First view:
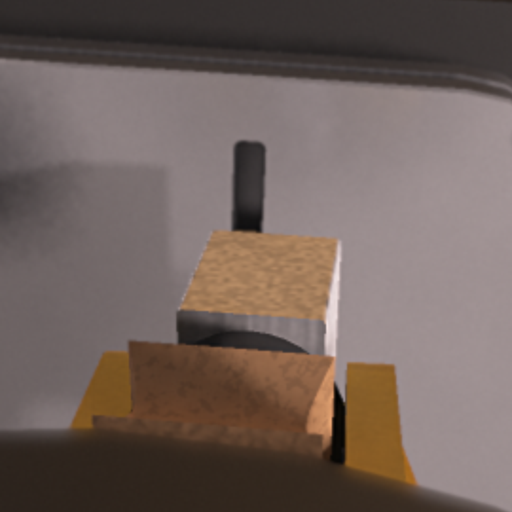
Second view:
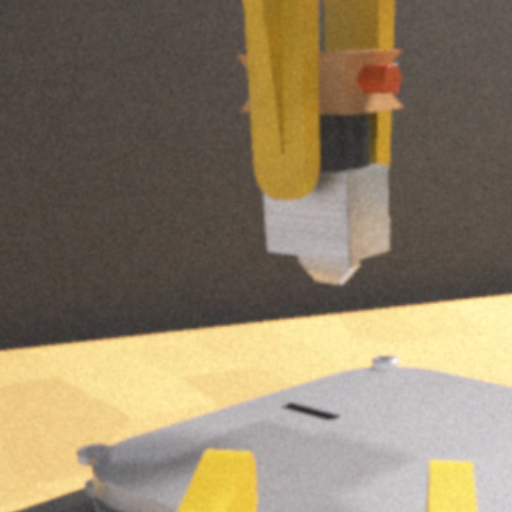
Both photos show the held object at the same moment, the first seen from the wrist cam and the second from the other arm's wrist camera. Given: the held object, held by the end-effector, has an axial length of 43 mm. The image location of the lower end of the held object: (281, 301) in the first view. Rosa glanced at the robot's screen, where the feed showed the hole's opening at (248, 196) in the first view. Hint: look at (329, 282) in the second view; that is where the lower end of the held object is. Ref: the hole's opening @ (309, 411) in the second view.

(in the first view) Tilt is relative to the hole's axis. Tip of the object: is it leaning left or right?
Right.
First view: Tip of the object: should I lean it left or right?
Left.
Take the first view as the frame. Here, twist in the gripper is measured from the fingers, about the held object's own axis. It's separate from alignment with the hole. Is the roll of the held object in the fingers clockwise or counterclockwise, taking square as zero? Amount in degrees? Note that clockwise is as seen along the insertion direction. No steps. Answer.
0°
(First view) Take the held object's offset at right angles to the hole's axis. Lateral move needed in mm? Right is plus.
-5.9 mm
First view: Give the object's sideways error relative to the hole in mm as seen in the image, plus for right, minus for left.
+5.9 mm
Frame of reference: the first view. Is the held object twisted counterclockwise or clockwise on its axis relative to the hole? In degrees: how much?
2° counterclockwise
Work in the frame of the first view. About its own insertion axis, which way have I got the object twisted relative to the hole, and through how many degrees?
Counterclockwise, through 2 degrees.
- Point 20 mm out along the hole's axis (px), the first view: (232, 267)
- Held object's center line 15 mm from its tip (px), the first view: (261, 376)
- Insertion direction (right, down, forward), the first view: [0.06, -0.51, 0.86]
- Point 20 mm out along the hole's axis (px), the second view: (307, 315)
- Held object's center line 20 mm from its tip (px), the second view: (324, 180)
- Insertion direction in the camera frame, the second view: [0.00, 0.94, 0.34]
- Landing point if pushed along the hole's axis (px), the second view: (330, 405)
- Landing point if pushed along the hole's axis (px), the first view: (294, 204)
